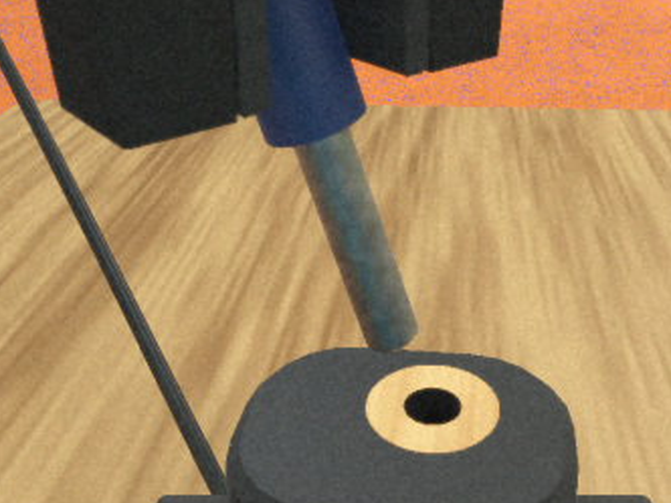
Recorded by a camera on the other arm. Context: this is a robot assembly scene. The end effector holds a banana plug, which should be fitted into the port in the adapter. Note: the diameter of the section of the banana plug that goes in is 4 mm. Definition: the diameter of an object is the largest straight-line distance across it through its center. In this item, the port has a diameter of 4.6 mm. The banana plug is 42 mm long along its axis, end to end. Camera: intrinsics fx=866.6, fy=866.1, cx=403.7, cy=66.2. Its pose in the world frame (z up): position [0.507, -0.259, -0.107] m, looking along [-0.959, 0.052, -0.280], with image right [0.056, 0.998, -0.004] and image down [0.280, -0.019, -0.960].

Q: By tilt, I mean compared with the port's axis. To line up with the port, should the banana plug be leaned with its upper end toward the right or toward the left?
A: Its upper end should be leaned toward the right.
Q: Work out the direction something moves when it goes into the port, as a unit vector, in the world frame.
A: [0.00, 0.00, -1.00]
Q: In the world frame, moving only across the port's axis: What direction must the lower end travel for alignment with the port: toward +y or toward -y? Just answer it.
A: +y
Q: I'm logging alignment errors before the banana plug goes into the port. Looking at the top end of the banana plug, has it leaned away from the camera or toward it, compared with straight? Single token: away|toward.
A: toward
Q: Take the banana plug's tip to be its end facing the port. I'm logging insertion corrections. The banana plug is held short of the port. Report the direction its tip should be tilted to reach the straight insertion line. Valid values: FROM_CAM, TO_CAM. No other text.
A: TO_CAM
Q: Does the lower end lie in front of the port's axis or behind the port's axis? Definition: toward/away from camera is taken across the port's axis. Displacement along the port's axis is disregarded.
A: in front
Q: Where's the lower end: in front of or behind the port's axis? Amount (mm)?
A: in front, 2.5 mm
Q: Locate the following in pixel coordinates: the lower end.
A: [394, 340]
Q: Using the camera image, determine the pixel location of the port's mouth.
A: [432, 406]
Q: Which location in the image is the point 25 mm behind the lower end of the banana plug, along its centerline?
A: [281, 26]
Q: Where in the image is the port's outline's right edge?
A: [461, 406]
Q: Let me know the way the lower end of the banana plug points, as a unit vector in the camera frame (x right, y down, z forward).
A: [0.29, 0.91, 0.29]
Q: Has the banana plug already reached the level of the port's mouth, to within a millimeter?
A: no
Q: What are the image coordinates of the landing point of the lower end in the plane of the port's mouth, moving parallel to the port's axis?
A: [395, 427]
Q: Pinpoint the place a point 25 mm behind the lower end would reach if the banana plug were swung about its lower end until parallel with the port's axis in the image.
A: [392, 7]
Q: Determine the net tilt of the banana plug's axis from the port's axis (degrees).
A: 16.9°
